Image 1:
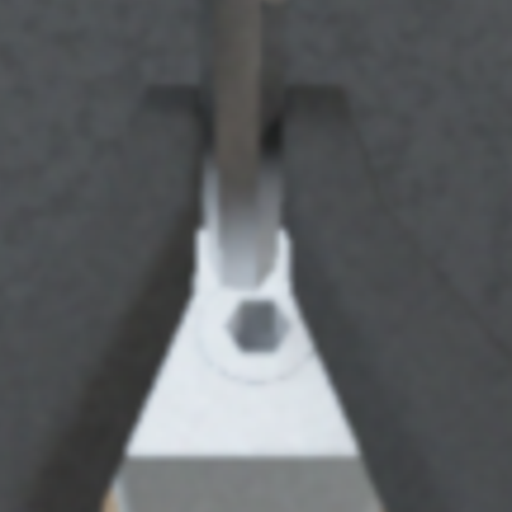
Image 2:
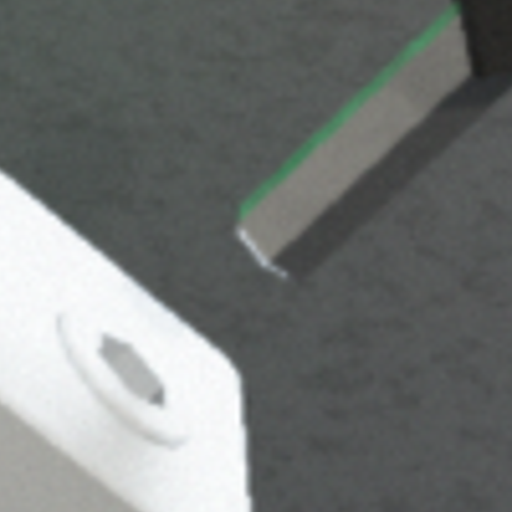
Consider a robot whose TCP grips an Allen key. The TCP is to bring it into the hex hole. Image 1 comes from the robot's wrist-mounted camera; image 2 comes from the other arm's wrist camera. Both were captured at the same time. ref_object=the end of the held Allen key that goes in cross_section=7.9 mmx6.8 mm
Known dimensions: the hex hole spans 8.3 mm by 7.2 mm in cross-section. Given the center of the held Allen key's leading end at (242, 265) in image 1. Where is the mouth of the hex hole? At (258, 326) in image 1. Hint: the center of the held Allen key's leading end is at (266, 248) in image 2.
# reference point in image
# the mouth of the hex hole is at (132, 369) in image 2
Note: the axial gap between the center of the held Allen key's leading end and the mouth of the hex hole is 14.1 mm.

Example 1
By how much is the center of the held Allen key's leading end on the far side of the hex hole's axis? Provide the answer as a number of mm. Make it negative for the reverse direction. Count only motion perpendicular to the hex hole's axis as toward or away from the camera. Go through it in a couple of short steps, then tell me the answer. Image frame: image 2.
Image 2: leading end at (266, 248), hex hole at (132, 369)
Image 1: leading end at (242, 265), hex hole at (258, 326)
Let g be the gap along the axis, d the offset away from image 2's camera, and s the offset downward in image 2
s ≈ 0.2 mm
In image 2 it looks 13.9 mm out along the axis: 0.93 g + 0.36 d = 13.9
In image 1 it looks -1.8 mm across the axis (right is positive): -0.94 d + 0.33 s = -1.8
Solving: g = 14.2 mm, d = 2.0 mm
Answer: +2.0
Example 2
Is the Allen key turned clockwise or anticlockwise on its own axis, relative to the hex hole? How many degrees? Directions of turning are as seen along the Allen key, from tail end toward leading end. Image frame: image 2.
Clockwise, 8°
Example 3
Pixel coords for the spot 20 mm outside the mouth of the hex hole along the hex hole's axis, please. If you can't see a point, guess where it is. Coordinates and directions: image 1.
(259, 248)
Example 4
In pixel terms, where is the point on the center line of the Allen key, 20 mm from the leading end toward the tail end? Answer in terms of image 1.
(242, 174)
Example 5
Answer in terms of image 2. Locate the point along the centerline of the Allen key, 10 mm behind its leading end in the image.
(357, 162)
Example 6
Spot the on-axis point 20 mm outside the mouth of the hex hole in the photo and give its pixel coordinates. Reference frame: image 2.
(312, 200)
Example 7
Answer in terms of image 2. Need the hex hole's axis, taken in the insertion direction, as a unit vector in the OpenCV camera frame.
[-0.70, 0.66, 0.28]
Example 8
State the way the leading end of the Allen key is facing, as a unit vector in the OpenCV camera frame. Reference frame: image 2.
[-0.70, 0.66, 0.28]
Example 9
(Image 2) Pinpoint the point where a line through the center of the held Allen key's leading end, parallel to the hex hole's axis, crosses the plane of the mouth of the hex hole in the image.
(141, 365)
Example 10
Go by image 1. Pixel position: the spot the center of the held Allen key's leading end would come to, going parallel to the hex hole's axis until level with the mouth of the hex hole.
(242, 319)
